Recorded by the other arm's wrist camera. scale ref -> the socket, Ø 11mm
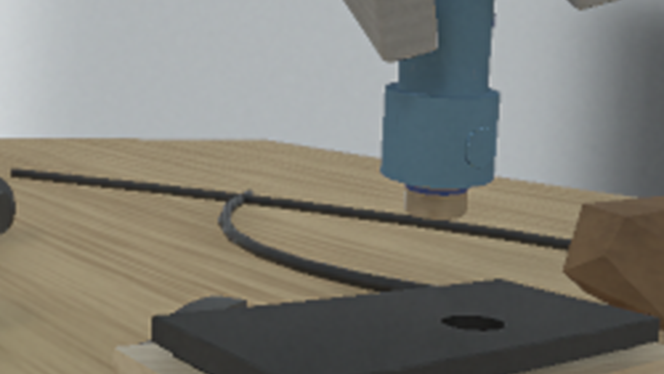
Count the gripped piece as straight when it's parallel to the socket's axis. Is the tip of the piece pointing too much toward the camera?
No

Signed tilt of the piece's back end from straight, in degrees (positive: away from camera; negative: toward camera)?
-8°

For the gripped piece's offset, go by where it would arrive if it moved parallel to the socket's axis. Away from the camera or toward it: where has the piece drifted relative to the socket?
Toward it

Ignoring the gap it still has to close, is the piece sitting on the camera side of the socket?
Yes
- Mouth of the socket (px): (473, 322)
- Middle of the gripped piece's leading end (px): (435, 211)
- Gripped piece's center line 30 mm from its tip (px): (447, 24)
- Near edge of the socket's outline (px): (474, 330)
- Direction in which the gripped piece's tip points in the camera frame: [-0.07, 0.98, 0.18]
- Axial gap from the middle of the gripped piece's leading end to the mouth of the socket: 19 mm
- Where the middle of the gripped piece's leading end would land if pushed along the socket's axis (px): (427, 326)
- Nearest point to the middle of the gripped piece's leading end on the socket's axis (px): (482, 211)
